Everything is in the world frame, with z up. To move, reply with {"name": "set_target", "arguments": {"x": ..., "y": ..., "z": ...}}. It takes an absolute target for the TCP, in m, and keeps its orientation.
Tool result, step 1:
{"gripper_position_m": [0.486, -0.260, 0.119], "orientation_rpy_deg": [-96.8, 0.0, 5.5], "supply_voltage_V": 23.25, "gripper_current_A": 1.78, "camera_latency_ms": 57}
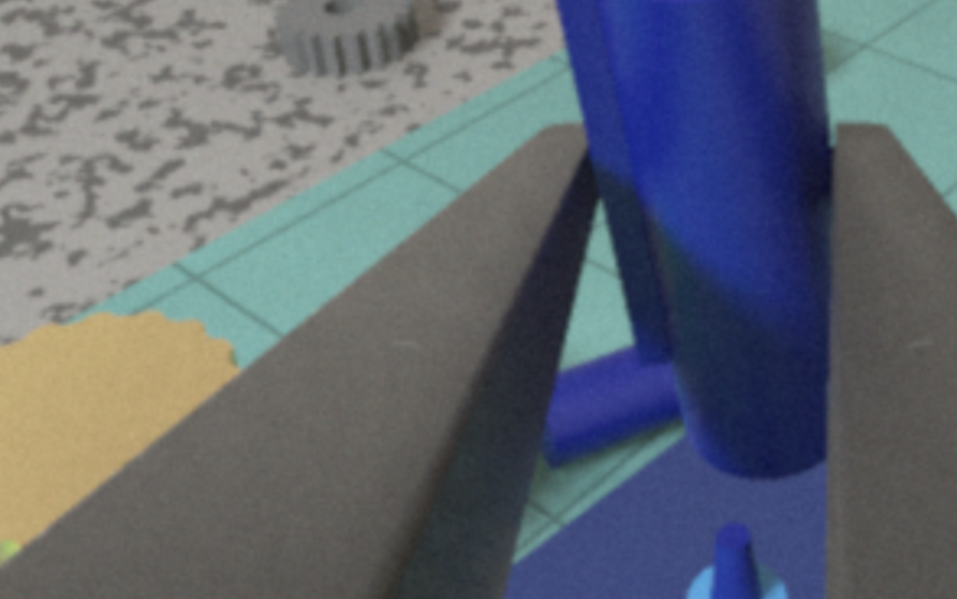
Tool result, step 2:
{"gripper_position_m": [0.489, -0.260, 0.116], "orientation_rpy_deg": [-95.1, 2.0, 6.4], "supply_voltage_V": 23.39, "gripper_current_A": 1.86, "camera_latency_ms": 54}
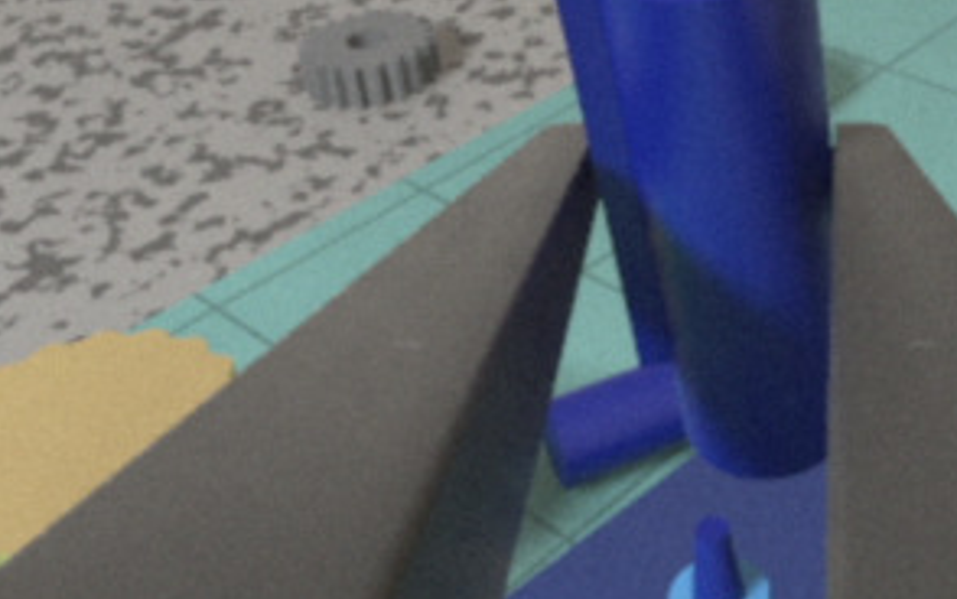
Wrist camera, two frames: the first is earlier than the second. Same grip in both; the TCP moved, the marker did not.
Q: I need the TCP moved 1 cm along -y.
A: {"name": "set_target", "arguments": {"x": 0.489, "y": -0.270, "z": 0.116}}

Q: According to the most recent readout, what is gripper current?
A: 1.86 A
